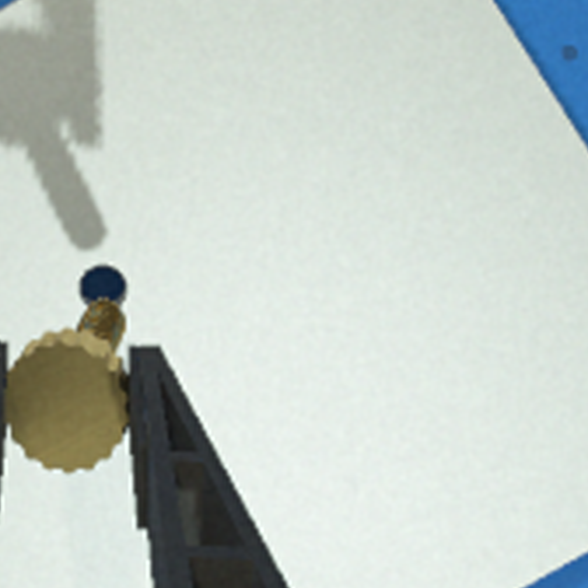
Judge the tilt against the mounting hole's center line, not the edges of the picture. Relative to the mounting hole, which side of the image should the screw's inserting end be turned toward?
Left

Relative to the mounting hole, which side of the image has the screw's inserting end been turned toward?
Right

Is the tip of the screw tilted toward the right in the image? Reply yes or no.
yes

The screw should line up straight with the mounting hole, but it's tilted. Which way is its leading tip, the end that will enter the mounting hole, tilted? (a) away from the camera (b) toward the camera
a

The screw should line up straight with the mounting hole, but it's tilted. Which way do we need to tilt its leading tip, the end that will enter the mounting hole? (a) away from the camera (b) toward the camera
b
